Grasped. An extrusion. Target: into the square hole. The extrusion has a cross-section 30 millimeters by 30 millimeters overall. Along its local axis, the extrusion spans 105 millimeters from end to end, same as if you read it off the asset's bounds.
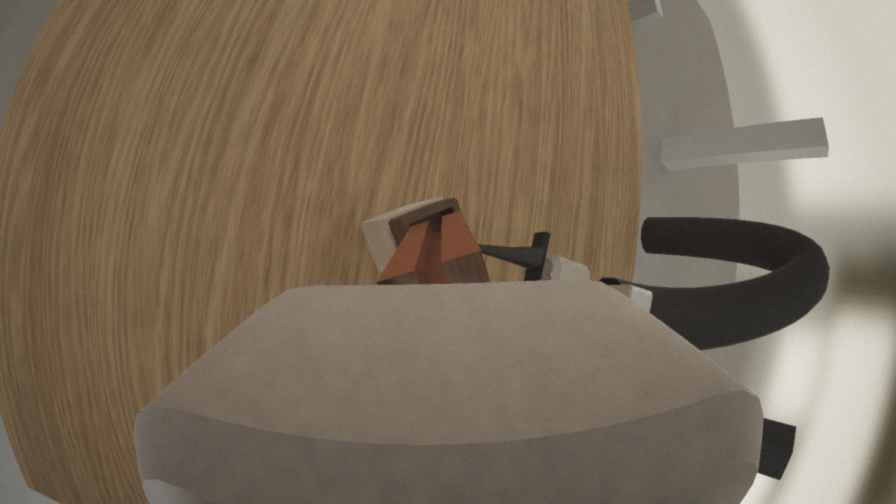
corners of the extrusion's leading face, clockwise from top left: (411, 226), (459, 210), (474, 258), (427, 273)
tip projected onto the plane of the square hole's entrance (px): (434, 242)
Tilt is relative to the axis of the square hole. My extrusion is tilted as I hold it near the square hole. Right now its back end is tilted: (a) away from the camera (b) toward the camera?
b
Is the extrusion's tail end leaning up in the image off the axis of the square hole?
no
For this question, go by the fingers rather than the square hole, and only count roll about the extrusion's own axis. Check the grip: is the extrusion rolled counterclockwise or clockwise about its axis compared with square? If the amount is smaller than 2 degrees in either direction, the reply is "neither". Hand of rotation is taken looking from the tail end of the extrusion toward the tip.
counterclockwise
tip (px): (443, 242)
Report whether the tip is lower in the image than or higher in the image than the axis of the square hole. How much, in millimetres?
2.4 mm lower
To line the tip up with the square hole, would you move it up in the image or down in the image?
up
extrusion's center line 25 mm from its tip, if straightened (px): (464, 243)
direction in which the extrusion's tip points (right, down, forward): [-0.02, -0.22, 0.97]
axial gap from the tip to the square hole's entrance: 12.2 mm
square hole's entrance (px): (439, 238)
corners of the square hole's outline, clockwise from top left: (408, 223), (452, 206), (467, 252), (426, 271)
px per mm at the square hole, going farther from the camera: 1.4
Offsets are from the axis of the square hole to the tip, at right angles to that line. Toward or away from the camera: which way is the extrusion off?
Toward the camera
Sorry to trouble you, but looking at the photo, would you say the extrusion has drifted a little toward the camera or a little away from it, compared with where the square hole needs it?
toward
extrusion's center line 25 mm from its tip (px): (443, 251)
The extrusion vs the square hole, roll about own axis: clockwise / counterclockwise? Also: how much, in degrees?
2 degrees clockwise
